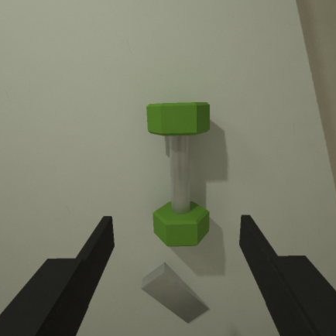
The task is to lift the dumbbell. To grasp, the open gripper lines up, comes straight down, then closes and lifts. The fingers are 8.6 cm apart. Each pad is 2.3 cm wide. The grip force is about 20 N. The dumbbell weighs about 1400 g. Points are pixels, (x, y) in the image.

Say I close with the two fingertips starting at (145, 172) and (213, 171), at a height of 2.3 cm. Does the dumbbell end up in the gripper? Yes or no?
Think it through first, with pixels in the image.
Way in: clear.
The fingers overlap it by 2.1 cm from their tips.
Width at the pads: 2.4 cm
Once gripped, the pads press on it head-on.
Weight: about 1400 g
Center of mass: (179, 173), 0.1 cm horizontally from the middle of where it's gripped
The pads can hold that.
Answer: Yes
